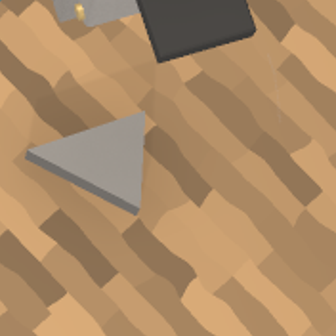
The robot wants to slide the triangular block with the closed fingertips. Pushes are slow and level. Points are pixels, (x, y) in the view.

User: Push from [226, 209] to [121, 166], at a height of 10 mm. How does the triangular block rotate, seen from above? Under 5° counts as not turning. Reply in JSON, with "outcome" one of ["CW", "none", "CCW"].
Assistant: {"outcome": "none"}
